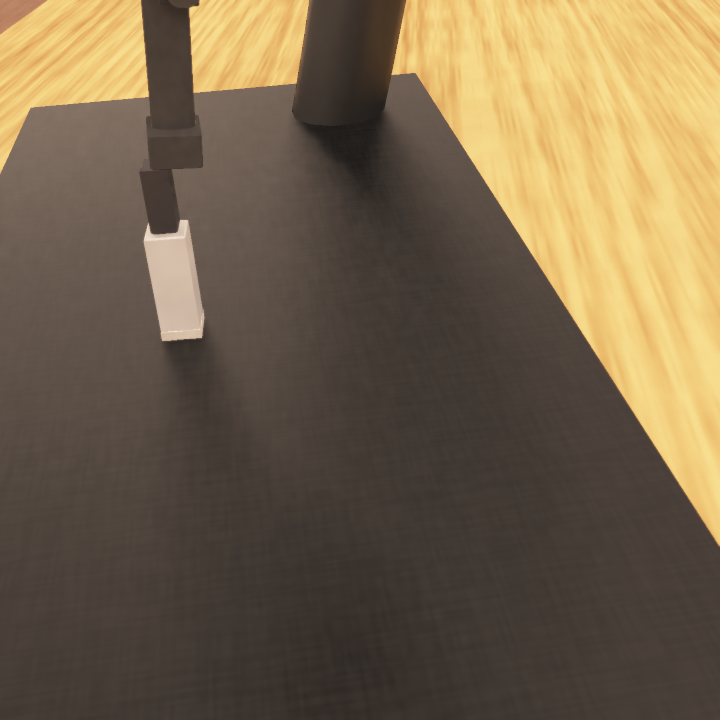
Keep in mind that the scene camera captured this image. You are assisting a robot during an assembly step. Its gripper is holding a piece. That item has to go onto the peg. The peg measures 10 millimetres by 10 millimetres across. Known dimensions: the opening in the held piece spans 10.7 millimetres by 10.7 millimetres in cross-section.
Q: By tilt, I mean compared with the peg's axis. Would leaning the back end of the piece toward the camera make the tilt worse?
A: Yes

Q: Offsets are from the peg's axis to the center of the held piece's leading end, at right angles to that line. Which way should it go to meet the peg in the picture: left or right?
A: Left

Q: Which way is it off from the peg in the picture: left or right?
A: Right

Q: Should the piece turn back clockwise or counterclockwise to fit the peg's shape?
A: clockwise

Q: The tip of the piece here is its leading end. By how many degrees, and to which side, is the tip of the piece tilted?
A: 5° to the left

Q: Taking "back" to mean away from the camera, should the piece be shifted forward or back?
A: back

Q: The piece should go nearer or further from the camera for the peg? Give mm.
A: Further, 9.0 mm.

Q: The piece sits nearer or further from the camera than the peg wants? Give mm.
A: Nearer, 9.0 mm.
